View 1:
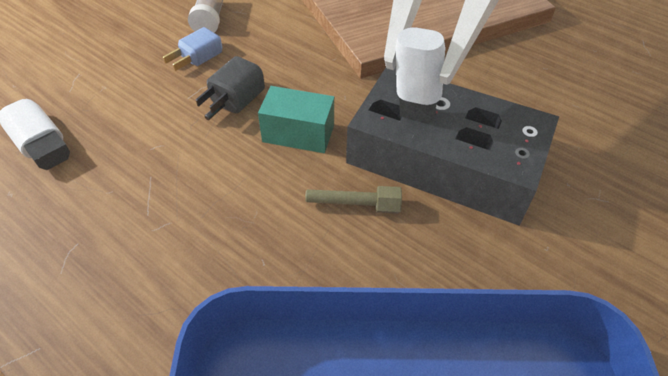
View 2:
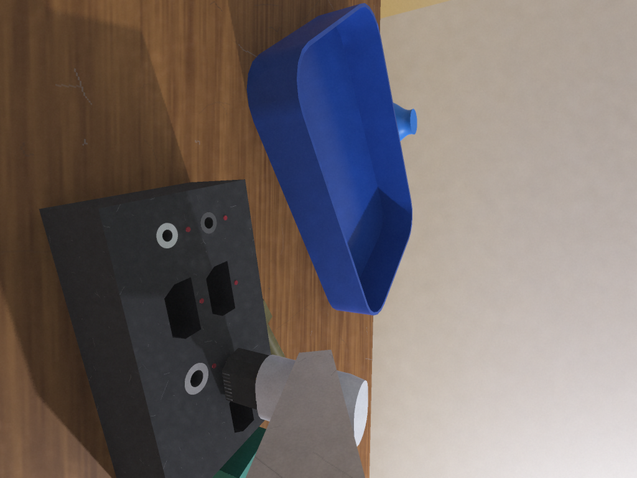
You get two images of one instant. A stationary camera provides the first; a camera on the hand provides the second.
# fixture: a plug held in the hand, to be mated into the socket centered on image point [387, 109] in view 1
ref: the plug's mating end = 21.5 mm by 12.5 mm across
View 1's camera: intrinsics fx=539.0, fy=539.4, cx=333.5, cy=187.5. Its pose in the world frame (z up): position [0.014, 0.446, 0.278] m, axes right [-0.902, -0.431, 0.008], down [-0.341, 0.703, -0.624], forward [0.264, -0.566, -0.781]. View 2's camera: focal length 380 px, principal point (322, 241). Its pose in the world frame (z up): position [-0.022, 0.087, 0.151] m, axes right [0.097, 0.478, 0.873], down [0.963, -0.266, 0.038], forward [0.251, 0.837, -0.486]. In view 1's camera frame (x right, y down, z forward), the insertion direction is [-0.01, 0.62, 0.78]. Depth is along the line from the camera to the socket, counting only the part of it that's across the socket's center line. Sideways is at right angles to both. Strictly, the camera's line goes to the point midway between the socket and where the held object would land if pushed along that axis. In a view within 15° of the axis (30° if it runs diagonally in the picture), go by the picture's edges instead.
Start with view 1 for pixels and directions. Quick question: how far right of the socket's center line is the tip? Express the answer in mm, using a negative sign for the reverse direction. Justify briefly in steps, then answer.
Tip at (418, 113), socket at (387, 109)
Gap along the axis ≈ 1.7 mm
Pushed straight in, it lands at (418, 115)
Its miss has a component of 31.4 px right
Scale that way ≈ 1.55 px/mm
Offset = 31.4 / 1.55 = 20.3 mm
=> 20.3
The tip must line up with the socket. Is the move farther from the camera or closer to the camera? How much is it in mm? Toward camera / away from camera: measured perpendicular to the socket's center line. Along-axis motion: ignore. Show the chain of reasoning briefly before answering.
View 1: tip at (418, 113), socket at (387, 109)
View 2: tip at (232, 376), socket at (241, 408)
Let g be the gap along the axis, d the offset away from view 1's camera, and s the offset to the right in view 1
s ≈ 20.3 mm
In view 1 it looks -0.5 mm out along the axis: 0.73 g + 0.68 d - 0.03 s = -0.5
In view 2 it looks -8.7 mm out along the axis: 0.81 g - 0.28 d - 0.52 s = -8.7
Solving: g = 1.7 mm, d = -1.7 mm
=> Farther, 1.7 mm
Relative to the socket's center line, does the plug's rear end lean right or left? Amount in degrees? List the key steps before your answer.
Tip at (418, 113)
50 mm back along its center line: (420, 51)
If it were straight, that would be at (430, 49)
The difference has a component of 9.8 px left
At about 1.77 px/mm, that's 9.8 / 1.77 = 5.5 mm
Its rear end leans asin(5.5 / 50) = 6° that way, so its tip points right
=> Left, 6°
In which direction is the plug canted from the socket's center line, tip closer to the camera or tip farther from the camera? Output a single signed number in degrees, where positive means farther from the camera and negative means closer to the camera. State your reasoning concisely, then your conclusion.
Tip at (418, 113)
50 mm back along its center line: (420, 51)
If it were straight, that would be at (430, 49)
The difference has a component of 3.5 px closer to the camera
At about 1.08 px/mm, that's 3.5 / 1.08 = 3.2 mm
Its rear end leans asin(3.2 / 50) = 4° that way, so its tip points farther from the camera
=> 4
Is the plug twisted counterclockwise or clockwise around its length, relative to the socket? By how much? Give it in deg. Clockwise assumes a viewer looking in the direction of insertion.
Counterclockwise, 2°
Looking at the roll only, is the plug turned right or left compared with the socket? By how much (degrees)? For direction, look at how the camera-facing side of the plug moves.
Right, 2°
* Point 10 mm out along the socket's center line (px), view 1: (389, 97)
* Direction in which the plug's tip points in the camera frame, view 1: [0.11, 0.59, 0.80]
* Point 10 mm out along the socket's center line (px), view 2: (258, 414)
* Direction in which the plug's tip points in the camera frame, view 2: [-0.92, -0.10, 0.38]
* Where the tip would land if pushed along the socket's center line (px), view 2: (229, 375)
